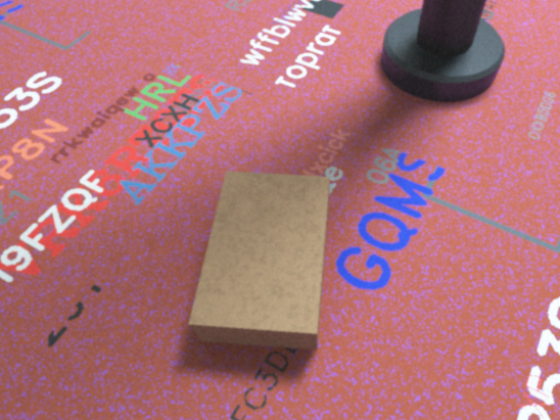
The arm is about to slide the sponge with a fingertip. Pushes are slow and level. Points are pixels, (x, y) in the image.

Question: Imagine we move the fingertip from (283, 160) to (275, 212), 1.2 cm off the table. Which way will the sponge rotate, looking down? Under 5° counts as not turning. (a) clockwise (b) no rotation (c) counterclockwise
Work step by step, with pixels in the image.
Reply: In the image, it goes mostly down.
The center of mass is at (269, 255).
The push's line passes through the center of mass.
Pushing down, through the center of mass, slides it with almost no turn.
Answer: b
